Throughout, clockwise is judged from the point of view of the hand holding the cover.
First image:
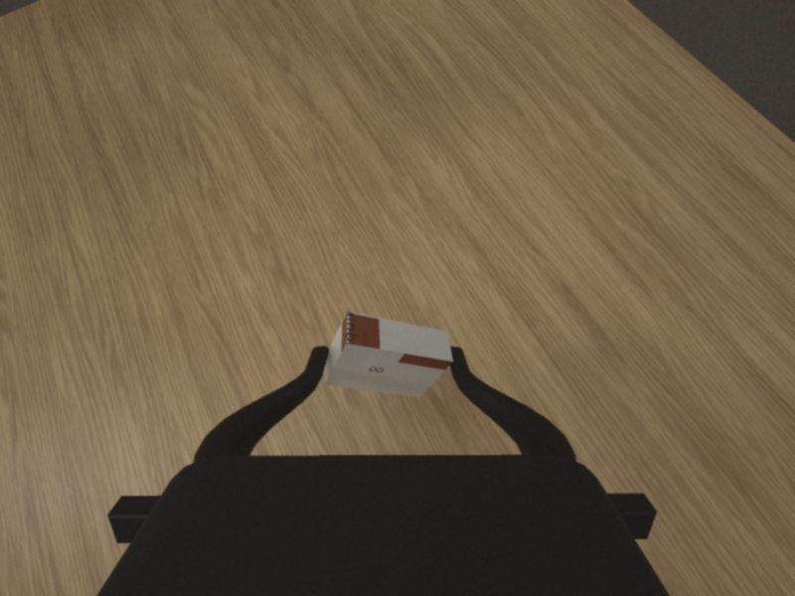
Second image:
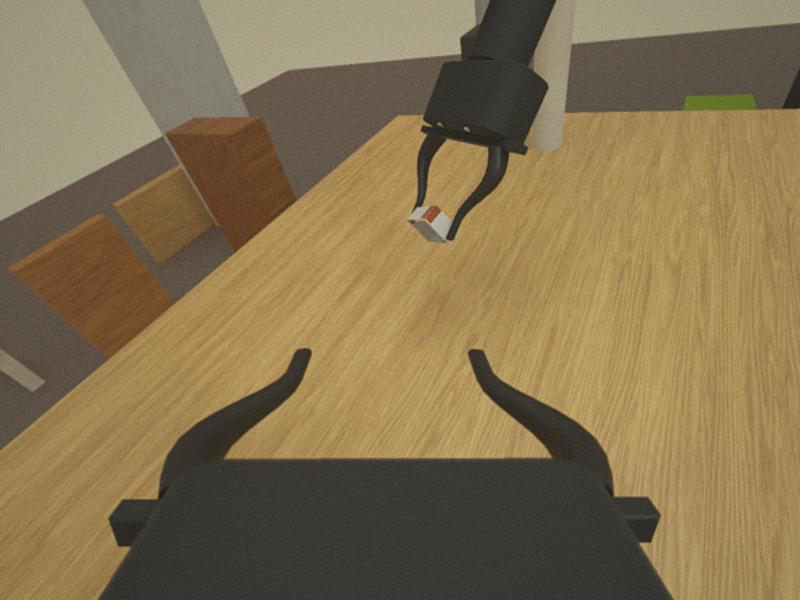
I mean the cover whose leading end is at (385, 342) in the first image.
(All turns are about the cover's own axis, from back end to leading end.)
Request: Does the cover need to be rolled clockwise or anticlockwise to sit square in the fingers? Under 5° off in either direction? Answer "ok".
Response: Anticlockwise
